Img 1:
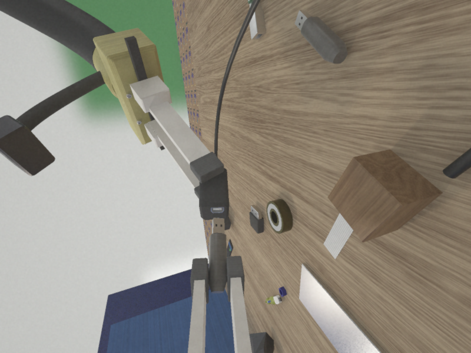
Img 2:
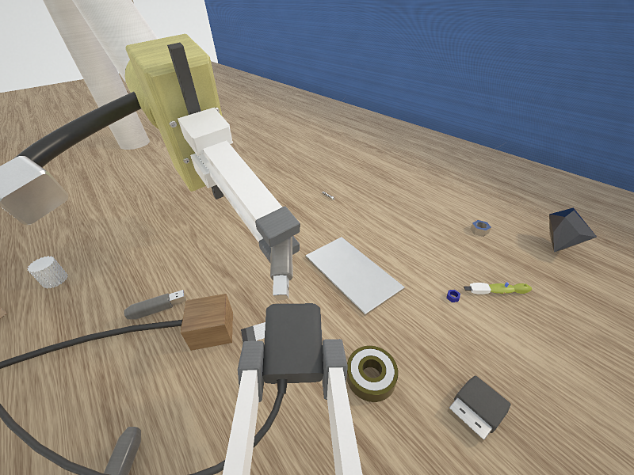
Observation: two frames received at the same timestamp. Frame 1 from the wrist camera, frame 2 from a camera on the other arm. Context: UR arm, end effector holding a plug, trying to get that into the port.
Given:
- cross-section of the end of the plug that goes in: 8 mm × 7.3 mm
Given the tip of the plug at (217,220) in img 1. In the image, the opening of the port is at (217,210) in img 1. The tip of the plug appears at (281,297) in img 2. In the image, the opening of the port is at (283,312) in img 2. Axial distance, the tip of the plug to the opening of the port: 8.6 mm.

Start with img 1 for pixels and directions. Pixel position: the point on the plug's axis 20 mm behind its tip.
(217,247)
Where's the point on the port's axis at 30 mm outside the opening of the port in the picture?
(218,250)
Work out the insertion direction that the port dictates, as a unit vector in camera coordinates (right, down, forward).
[-0.07, -0.83, 0.56]
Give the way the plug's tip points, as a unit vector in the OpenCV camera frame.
[-0.04, -0.82, 0.57]
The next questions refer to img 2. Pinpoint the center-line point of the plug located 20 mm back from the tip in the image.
(281,265)
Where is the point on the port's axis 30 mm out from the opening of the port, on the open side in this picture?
(284,264)
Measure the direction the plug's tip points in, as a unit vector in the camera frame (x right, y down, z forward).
[0.05, 0.84, -0.54]
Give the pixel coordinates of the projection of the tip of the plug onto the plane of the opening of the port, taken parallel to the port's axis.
(280,312)
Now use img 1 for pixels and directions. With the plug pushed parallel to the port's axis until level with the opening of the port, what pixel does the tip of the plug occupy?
(217,209)
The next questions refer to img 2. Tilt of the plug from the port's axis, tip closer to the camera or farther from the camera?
Farther
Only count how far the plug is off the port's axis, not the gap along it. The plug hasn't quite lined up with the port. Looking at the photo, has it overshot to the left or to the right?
It has overshot to the left.
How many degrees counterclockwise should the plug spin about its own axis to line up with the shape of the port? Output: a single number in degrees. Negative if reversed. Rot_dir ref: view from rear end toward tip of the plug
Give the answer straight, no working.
+12.4
